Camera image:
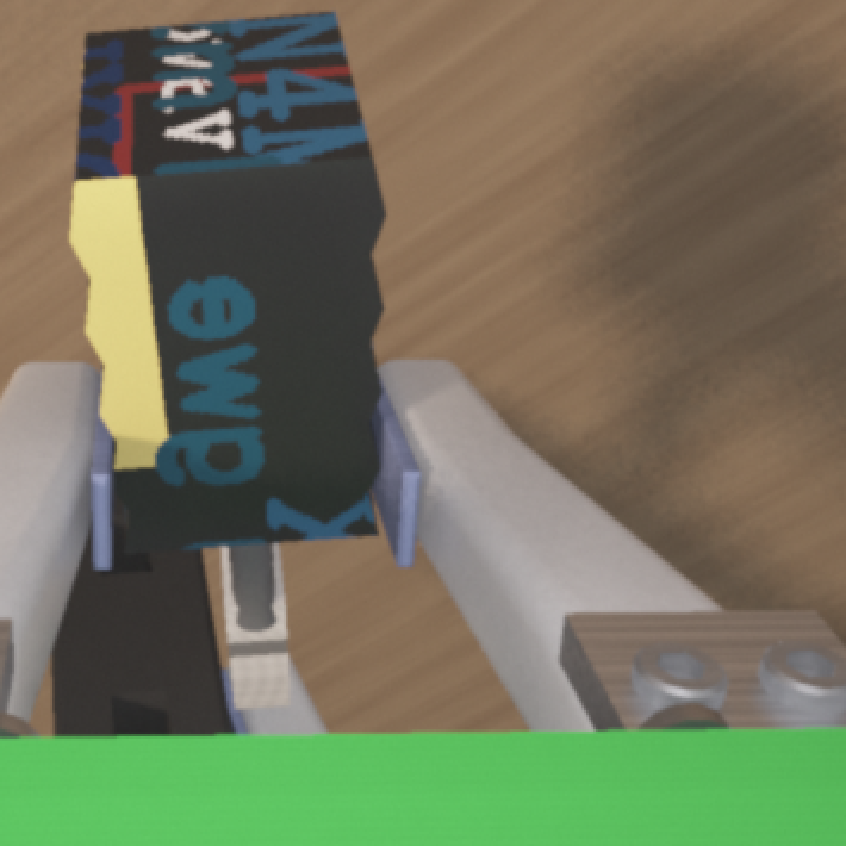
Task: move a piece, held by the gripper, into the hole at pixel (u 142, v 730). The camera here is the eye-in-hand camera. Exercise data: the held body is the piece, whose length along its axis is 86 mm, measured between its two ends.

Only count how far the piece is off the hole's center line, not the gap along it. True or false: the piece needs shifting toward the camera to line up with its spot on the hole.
True

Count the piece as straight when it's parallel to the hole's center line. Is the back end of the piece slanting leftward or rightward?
It slants leftward.

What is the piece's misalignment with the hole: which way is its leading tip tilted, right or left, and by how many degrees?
Right, 5 degrees

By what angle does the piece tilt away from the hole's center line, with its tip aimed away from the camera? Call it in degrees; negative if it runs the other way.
4

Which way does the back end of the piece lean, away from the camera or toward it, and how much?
Toward the camera, 4 degrees.
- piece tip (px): (259, 675)
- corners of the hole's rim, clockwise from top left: (110, 694), (166, 690), (176, 767), (116, 773)
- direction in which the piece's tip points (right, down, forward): [0.08, 0.77, 0.63]
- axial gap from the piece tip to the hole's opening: 0.7 mm
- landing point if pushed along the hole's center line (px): (259, 678)
